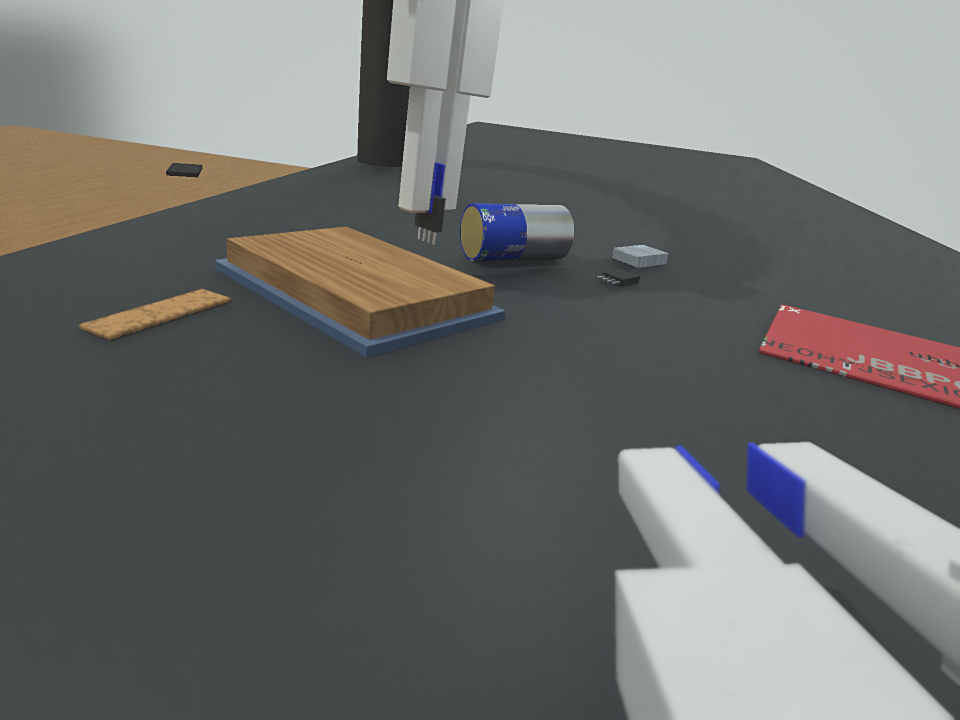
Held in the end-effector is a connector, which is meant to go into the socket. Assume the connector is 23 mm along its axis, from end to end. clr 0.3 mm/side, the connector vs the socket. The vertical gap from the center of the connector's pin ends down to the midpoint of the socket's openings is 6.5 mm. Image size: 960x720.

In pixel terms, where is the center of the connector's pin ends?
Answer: (426, 241)

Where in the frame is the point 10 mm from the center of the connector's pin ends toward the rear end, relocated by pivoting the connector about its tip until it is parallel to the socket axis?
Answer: (427, 221)

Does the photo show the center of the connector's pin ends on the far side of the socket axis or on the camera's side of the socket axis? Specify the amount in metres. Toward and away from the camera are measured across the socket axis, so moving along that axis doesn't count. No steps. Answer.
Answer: far side, 0.019 m

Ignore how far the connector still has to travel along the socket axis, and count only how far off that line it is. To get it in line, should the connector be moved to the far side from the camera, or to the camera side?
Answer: To the camera side, 19 mm.

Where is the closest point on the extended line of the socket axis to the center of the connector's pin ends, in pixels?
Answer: (353, 246)

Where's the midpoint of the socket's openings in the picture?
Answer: (353, 259)

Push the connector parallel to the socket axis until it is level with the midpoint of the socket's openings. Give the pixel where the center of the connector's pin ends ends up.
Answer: (425, 254)

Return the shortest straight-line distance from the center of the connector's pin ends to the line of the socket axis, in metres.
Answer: 0.039 m
